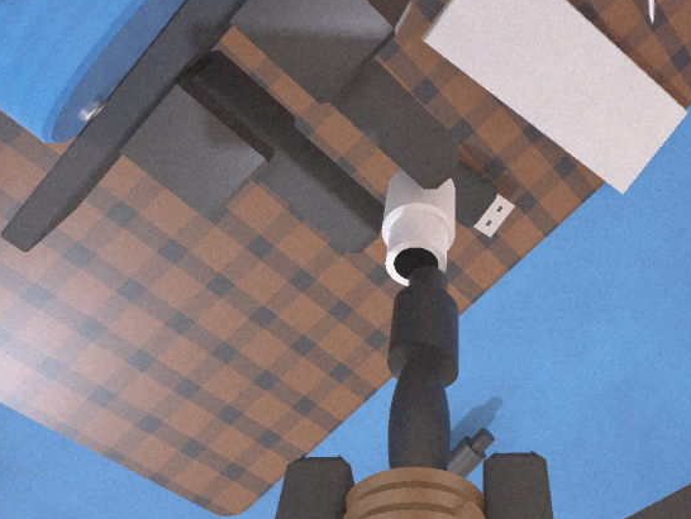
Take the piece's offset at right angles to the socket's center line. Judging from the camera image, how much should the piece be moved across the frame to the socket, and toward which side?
2.3 mm toward the left
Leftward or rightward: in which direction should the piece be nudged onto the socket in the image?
Leftward
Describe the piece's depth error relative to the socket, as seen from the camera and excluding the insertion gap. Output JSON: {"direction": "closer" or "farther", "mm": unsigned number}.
{"direction": "farther", "mm": 3.1}
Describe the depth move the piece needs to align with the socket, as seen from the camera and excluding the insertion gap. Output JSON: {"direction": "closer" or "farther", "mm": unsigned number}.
{"direction": "closer", "mm": 3.1}
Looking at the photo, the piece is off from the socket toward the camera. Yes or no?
No
